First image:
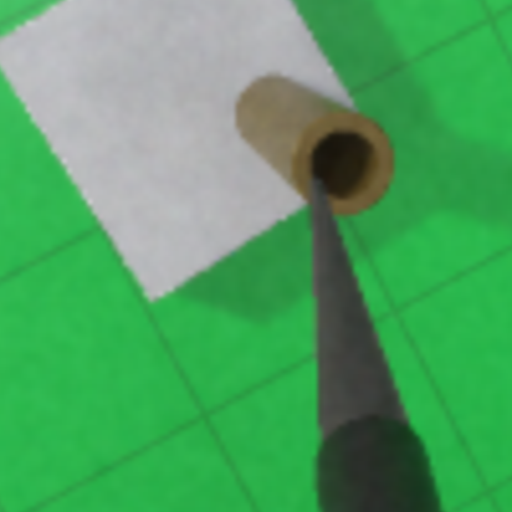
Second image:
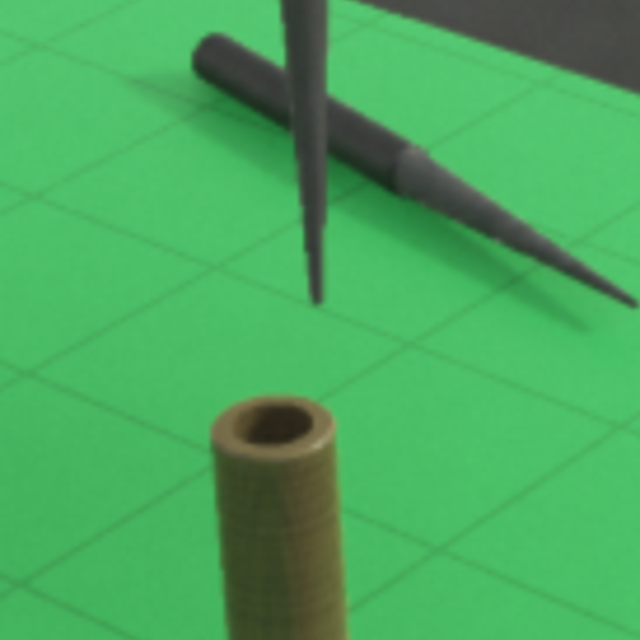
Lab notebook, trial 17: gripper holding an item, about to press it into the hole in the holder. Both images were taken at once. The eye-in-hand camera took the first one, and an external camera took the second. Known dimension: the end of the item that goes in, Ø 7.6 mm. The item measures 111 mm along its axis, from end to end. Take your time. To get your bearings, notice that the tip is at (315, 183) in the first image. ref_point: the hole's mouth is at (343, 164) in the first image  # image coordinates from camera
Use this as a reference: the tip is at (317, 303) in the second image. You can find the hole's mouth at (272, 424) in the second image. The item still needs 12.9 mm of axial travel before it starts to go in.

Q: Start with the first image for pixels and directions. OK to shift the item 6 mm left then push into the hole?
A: Not yet. That move goes the wrong way. Swing the item's rear end 6° right and 13° up in the image, pivoting on its tip. Shift the item 6 mm right. Then guide it straight in.
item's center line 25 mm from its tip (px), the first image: (335, 282)
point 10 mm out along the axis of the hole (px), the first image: (361, 176)
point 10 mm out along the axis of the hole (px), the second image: (266, 341)
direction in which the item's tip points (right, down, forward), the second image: [0.02, 0.97, 0.24]
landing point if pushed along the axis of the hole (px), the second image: (324, 410)
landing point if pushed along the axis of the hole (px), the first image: (297, 167)
